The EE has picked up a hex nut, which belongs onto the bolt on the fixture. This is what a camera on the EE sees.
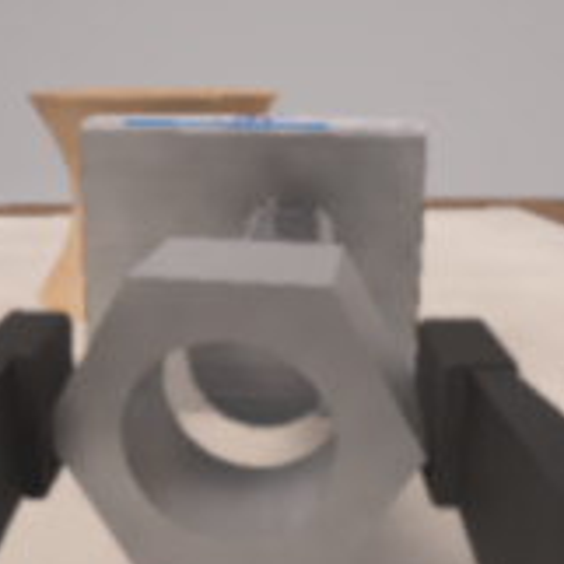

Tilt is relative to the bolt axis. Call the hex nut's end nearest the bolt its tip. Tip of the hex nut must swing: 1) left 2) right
1
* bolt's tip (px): (261, 357)
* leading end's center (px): (254, 382)
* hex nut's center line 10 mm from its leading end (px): (239, 417)
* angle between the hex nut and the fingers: 8 degrees
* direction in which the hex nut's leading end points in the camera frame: [0.09, -0.25, 0.96]
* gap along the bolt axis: 9.3 mm
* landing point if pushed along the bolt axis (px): (261, 355)
